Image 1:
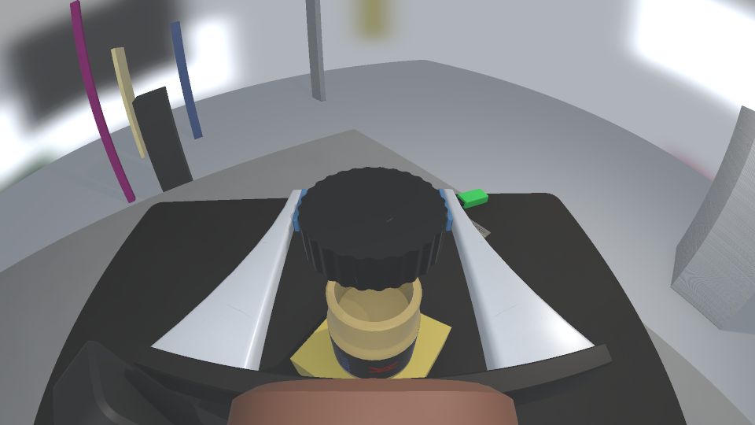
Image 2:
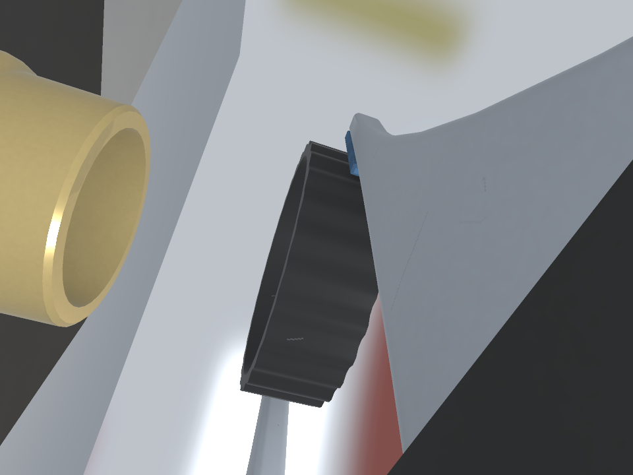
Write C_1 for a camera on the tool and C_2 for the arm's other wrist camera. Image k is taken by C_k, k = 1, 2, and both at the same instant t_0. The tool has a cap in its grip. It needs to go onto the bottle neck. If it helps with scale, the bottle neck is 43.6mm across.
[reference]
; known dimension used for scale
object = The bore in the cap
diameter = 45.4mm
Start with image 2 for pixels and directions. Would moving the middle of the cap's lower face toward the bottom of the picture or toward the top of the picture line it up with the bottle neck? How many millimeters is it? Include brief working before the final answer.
Leading end at (273, 262), bottle neck at (111, 217)
Gap along the axis ≈ 32.9 mm
Pushed straight on, it lands at (110, 217)
Its miss has a component of 0.3 px toward the top of the picture
Scale that way ≈ 5.16 px/mm
Offset = 0.3 / 5.16 = 0.1 mm
Final answer: Down, 0.1 mm
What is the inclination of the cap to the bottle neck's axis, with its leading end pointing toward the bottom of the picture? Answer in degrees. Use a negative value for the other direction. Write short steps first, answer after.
Leading end at (273, 262)
10 mm back along its center line: (319, 274)
If it were straight, that would be at (319, 274)
The difference has a component of 0.1 px toward the top of the picture
At about 4.78 px/mm, that's 0.1 / 4.78 = 0.0 mm
Its back end leans asin(0.0 / 10) = 0° that way
Final answer: 0
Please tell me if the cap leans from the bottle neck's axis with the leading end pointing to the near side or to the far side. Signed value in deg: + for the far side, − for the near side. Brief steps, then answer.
If it were straight, the cap would be seen about 94° from end-on
It's seen about 94° from end-on
Its back end leans 94 - 94 = 0°
Final answer: 0
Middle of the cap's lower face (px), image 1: (372, 235)
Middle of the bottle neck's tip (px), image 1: (373, 288)
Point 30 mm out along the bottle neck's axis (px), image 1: (373, 240)
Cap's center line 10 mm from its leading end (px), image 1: (372, 214)
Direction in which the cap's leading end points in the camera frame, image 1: [0.02, 0.80, 0.60]
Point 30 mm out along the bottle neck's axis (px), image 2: (259, 258)
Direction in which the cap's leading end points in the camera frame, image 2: [-0.95, -0.27, -0.15]
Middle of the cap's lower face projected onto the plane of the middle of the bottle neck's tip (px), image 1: (372, 289)
